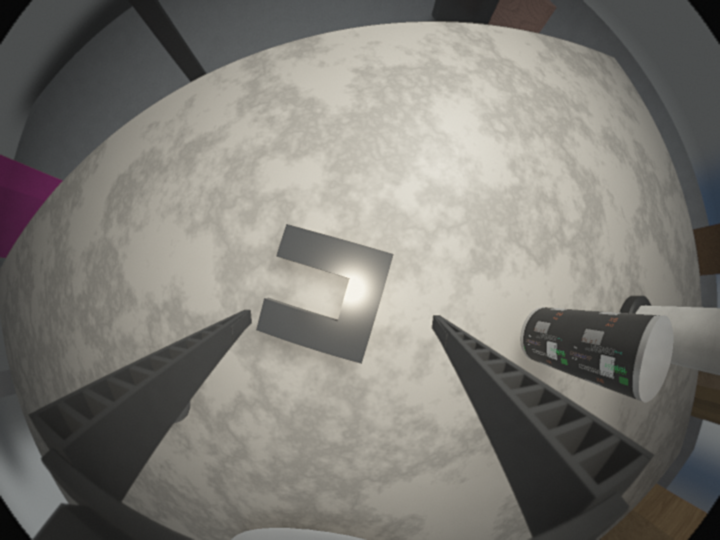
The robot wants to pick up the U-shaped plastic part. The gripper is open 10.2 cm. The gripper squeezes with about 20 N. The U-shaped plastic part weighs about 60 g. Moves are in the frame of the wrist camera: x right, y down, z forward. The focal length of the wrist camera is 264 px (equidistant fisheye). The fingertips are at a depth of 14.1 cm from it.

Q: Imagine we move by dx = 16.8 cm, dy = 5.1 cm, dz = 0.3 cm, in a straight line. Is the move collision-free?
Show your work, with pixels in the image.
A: Path of the gripper's tip: (339, 320) to (568, 374)
Height above the table: 6.9 cm to 6.5 cm
After 10.2 cm, a finger hits the can at (639, 385).
Answer: No.

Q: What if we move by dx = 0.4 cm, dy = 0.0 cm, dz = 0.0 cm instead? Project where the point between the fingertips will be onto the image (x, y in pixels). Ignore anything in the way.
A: (346, 321)

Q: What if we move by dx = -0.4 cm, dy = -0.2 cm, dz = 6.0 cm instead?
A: (340, 303)

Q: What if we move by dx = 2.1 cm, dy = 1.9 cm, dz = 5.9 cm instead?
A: (373, 331)

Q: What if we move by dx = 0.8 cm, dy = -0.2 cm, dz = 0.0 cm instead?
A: (354, 317)

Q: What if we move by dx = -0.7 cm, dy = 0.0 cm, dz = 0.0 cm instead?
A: (327, 320)

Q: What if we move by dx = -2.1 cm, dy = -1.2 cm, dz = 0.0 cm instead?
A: (300, 298)

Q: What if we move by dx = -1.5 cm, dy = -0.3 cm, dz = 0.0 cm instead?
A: (313, 314)
